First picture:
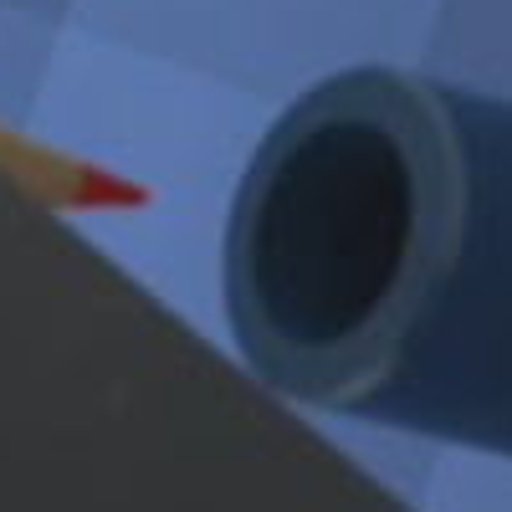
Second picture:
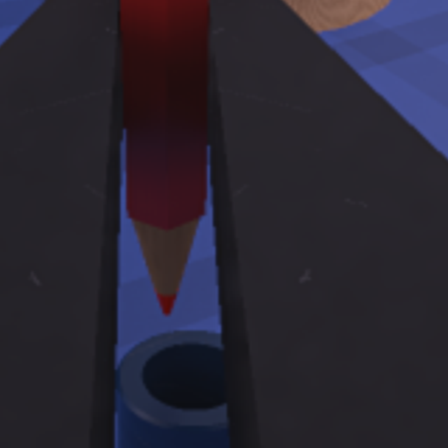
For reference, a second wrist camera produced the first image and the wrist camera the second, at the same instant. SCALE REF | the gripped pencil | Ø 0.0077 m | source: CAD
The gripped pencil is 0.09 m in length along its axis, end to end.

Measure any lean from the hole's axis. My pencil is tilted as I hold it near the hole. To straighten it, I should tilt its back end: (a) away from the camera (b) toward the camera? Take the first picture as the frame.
a

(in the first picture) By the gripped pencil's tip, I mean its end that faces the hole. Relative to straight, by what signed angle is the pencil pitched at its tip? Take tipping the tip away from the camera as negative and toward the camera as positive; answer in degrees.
-3°

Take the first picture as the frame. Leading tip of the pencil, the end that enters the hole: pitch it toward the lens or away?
Toward the lens

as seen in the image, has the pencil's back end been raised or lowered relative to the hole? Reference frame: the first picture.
it's been lowered.

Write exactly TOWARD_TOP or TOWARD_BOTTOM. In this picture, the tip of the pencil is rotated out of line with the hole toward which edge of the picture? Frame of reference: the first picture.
TOWARD_TOP

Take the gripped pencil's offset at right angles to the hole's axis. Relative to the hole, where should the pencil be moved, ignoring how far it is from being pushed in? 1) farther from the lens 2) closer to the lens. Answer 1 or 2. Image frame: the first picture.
2

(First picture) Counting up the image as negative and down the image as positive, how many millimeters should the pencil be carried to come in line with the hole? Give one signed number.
-0.6 mm
